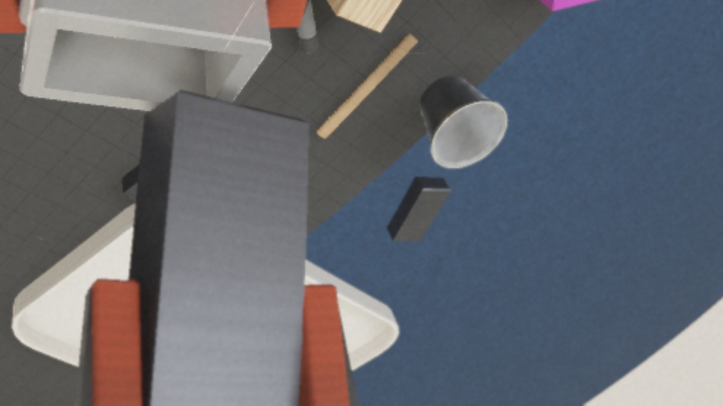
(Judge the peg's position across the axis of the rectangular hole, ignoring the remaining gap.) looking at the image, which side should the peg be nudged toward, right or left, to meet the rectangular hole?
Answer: left

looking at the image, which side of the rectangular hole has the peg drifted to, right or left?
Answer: right

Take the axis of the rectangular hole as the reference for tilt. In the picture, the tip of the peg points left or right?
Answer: right

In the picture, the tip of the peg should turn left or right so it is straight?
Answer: left

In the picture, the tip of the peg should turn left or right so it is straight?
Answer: left

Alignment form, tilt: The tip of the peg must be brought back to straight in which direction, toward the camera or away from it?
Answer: The tip must be brought back 9° away from the camera.

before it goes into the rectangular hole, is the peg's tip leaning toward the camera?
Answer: yes

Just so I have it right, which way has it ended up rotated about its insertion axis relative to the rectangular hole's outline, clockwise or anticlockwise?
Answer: Clockwise

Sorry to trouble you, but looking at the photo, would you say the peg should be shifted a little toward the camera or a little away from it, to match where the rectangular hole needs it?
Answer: toward

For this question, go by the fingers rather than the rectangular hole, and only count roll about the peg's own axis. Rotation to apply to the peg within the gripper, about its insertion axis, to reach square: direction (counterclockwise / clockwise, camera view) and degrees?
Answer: counterclockwise, 9°

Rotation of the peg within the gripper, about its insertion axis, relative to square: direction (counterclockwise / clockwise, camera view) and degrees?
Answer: clockwise, 9°
